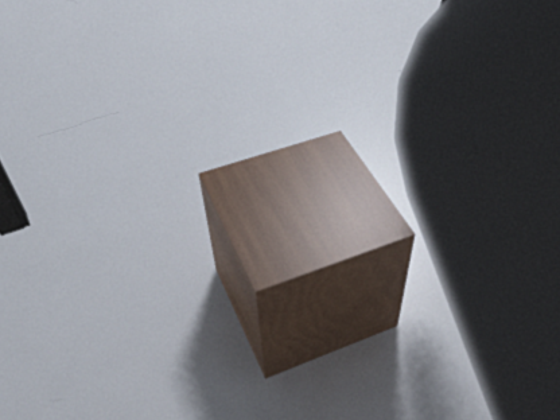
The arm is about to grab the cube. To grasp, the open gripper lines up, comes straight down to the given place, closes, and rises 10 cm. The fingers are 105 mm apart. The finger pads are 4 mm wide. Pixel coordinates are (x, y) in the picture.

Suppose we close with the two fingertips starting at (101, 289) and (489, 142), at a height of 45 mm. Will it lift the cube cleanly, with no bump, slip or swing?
No.
